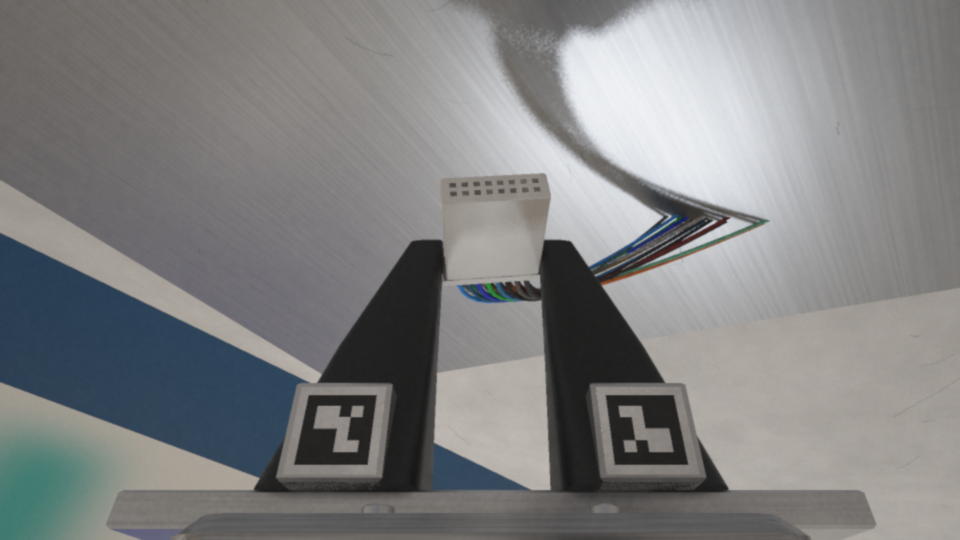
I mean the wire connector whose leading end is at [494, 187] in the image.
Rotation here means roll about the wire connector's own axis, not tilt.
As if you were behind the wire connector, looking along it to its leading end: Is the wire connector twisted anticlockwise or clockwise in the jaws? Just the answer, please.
Clockwise
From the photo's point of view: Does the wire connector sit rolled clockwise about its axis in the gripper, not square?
No
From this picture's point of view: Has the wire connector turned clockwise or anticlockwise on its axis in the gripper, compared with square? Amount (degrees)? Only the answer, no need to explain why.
Anticlockwise, 6 deg
